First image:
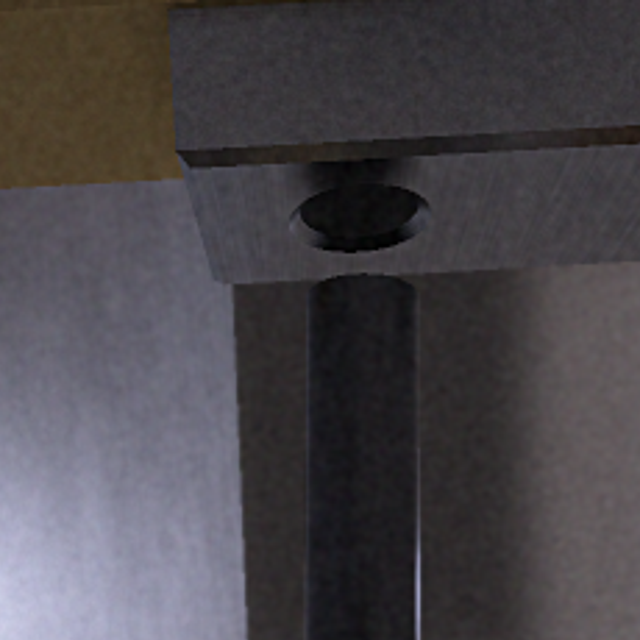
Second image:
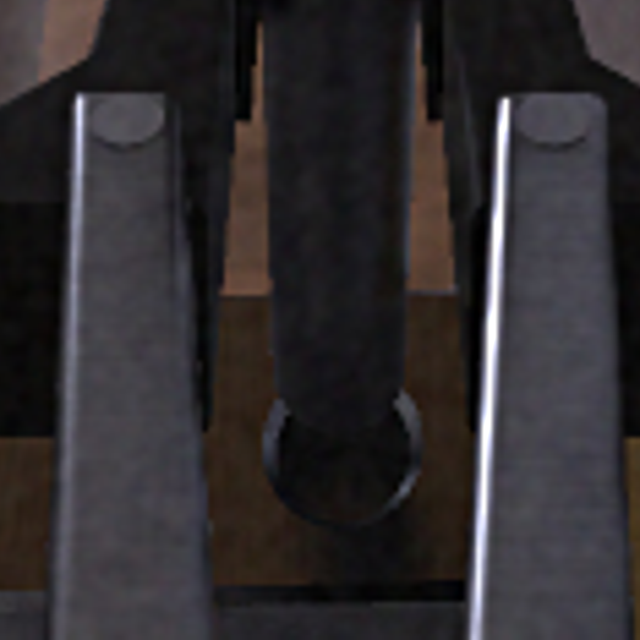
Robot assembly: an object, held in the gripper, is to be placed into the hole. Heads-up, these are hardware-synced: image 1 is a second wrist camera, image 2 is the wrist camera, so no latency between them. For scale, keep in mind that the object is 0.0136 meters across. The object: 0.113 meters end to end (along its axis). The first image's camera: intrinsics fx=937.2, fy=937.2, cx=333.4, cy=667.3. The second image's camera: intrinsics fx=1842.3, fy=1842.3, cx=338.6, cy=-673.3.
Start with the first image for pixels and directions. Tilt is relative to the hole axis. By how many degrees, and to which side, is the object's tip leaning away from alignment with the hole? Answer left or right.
3 degrees, right

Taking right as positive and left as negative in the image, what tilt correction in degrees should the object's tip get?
-3°

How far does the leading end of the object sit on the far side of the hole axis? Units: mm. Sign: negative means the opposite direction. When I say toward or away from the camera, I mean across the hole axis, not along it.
+3.6

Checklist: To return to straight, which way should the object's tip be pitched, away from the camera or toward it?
The tip should be pitched 2° toward the camera.

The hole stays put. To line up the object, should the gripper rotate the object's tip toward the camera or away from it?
Rotate the tip 2° toward the camera.
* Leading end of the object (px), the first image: (362, 298)
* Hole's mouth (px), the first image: (360, 220)
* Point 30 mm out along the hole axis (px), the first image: (375, 478)
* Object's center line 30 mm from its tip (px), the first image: (362, 547)
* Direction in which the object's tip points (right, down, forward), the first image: [0.00, -1.00, 0.03]
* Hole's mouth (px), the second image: (342, 442)
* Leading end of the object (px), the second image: (339, 365)
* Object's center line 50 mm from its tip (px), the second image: (339, 54)
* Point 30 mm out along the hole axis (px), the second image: (324, 267)
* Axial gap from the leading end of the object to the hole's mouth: 7.7 mm
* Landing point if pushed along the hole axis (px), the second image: (343, 407)
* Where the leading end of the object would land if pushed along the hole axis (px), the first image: (358, 235)
